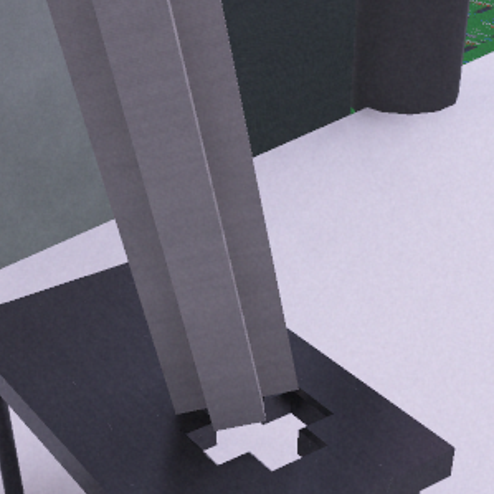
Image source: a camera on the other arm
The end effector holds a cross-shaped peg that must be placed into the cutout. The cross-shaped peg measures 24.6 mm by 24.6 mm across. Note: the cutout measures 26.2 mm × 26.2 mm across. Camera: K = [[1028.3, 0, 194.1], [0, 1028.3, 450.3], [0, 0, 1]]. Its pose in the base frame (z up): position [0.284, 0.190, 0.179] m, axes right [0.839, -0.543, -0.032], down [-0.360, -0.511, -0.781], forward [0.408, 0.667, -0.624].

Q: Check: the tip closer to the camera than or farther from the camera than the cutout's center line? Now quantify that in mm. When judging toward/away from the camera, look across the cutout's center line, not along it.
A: Farther, 5.1 mm

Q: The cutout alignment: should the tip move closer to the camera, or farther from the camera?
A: Closer

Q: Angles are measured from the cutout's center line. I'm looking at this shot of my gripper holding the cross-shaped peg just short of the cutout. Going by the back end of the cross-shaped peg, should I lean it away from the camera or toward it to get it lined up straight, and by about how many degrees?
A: Away from the camera, 5°

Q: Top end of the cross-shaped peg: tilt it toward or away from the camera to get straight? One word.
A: away

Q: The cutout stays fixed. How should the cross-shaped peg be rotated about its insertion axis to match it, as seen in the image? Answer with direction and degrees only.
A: counterclockwise 31 degrees

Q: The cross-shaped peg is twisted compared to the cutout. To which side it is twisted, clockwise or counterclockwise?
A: Clockwise

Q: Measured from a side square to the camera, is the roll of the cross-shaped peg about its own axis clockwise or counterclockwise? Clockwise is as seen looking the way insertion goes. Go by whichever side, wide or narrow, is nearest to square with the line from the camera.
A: Clockwise

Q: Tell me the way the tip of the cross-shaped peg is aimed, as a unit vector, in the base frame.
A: [0.20, -0.04, -0.98]

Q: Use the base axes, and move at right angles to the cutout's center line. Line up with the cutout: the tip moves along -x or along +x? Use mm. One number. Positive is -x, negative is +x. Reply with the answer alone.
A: -0.6

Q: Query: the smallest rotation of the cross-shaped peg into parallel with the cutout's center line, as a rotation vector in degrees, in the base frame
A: [2, 11, 0]

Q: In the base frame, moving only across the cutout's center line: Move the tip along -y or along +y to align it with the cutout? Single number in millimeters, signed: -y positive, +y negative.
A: +6.7

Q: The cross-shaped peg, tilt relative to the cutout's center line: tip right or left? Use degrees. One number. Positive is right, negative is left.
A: +11

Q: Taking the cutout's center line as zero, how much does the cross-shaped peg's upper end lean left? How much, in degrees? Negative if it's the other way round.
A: +11
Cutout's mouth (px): (256, 421)
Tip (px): (234, 385)
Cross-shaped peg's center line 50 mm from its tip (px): (177, 160)
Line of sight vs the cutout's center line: 53 deg
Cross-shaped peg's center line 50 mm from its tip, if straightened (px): (232, 144)
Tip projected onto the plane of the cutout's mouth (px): (235, 406)
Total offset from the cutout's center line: 6.7 mm
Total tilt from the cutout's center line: 12 deg
